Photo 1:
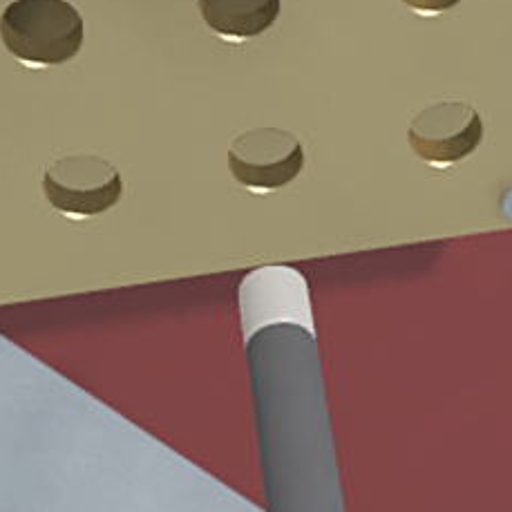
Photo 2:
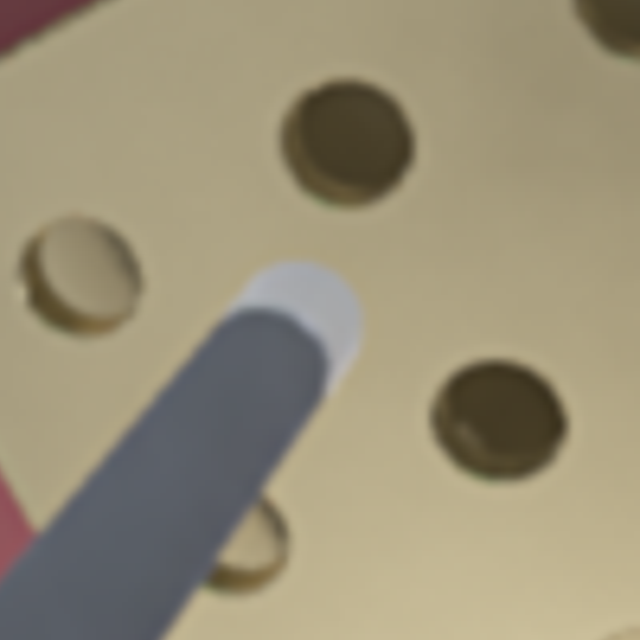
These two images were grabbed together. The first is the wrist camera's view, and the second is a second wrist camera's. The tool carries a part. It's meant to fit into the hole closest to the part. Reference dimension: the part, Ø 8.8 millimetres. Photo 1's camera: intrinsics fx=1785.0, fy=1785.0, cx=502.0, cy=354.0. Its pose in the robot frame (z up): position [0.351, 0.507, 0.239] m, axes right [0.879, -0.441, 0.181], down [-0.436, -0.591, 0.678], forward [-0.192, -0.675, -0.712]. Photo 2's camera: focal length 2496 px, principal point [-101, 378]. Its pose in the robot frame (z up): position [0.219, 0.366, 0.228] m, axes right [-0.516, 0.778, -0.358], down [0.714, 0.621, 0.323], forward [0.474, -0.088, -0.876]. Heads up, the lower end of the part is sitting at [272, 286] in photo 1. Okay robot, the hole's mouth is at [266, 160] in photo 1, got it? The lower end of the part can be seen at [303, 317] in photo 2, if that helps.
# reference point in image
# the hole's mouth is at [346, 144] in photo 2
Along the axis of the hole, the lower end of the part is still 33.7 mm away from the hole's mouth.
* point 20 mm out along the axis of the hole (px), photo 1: [278, 248]
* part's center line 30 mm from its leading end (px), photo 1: [296, 453]
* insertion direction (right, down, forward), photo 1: [-0.18, -0.68, 0.71]
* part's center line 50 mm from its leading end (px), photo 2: [88, 603]
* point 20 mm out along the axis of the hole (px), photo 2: [292, 209]
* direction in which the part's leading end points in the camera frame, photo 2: [0.37, -0.32, 0.87]
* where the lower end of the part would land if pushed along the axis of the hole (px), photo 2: [392, 193]
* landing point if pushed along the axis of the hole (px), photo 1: [251, 132]

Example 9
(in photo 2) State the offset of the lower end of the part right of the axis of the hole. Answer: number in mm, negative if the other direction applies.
+4.0

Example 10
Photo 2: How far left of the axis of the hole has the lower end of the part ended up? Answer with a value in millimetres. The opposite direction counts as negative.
-4.0

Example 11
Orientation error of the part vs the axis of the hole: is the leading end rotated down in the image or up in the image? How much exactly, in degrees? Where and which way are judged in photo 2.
down, 0.1°

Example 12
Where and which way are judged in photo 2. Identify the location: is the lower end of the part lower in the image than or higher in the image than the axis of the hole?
lower

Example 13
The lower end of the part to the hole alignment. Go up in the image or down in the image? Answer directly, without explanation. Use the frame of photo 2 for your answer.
up

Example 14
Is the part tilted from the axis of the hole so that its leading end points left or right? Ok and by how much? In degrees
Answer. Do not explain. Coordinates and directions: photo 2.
right, 0.5°

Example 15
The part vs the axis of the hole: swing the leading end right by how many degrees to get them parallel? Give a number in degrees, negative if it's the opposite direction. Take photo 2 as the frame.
-0.5
